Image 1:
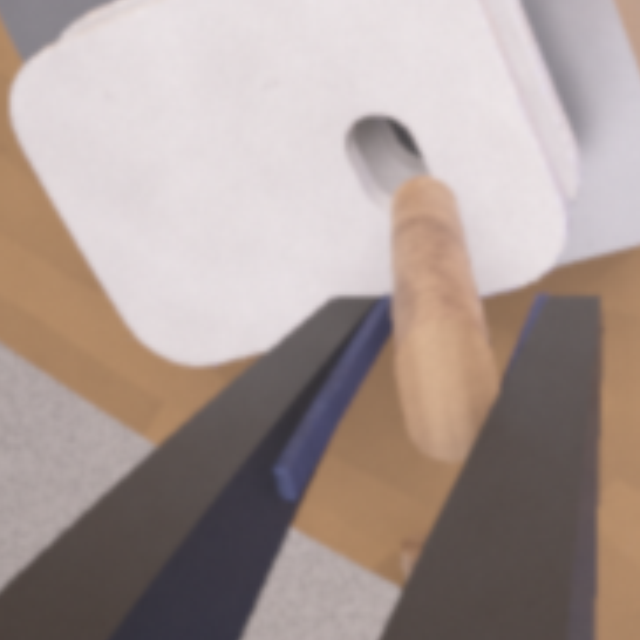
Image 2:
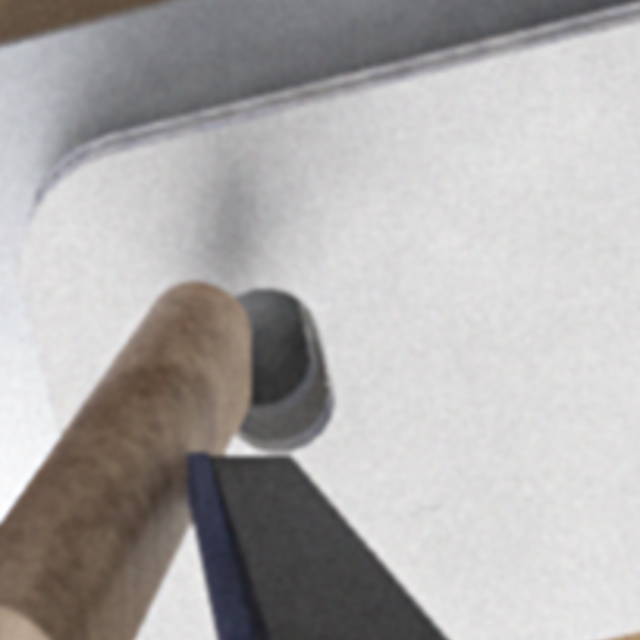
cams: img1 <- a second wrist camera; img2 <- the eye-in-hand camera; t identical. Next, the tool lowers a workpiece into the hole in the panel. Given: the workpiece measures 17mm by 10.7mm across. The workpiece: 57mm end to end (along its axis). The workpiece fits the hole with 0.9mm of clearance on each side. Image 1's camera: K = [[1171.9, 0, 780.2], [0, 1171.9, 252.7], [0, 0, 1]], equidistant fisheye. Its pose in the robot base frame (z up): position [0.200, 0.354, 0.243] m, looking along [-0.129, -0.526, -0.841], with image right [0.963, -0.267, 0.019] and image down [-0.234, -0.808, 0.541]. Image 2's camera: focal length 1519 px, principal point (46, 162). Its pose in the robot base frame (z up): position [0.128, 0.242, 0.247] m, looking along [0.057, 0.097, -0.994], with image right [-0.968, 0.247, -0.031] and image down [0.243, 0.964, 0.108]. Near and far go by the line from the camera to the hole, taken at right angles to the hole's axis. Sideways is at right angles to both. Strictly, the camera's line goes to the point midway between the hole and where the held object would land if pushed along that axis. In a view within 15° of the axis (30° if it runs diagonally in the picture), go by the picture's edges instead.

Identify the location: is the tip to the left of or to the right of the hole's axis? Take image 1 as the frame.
Right
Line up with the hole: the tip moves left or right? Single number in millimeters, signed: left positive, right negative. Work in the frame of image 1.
+10
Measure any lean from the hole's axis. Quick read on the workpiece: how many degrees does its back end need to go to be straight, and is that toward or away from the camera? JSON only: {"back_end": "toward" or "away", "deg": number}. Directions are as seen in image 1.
{"back_end": "away", "deg": 20}
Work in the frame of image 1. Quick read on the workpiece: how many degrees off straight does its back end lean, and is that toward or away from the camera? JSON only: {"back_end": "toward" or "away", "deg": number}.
{"back_end": "toward", "deg": 20}
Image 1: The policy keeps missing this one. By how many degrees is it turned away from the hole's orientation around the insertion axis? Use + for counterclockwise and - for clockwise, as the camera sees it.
-14°
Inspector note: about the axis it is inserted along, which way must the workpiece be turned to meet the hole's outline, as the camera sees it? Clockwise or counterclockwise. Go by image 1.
counterclockwise
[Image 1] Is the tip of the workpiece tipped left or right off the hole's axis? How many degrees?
Left, 8°
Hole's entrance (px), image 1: (389, 165)
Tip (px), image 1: (427, 229)
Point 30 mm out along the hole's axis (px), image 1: (334, 268)
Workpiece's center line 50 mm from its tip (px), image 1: (445, 364)
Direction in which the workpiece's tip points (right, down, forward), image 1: [-0.32, -0.32, 0.89]
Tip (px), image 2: (199, 358)
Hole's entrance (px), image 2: (271, 371)
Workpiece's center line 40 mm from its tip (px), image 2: (74, 571)
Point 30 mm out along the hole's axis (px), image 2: (310, 451)
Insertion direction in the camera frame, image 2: [0.03, -0.11, 0.99]
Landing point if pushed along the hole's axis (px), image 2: (191, 330)
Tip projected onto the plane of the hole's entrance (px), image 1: (445, 187)
